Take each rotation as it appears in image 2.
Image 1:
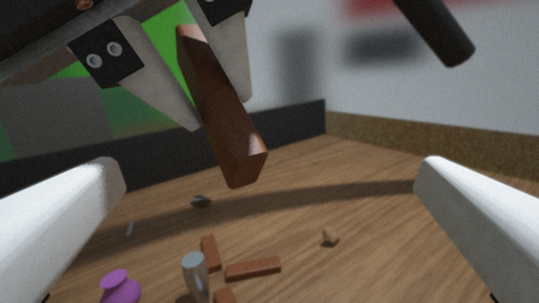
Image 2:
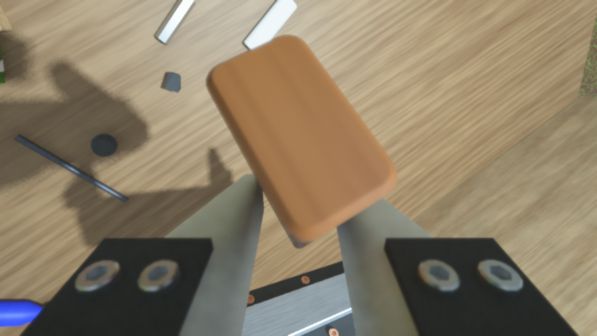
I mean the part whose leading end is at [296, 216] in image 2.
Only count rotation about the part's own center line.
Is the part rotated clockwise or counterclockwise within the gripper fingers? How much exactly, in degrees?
counterclockwise, 31 deg
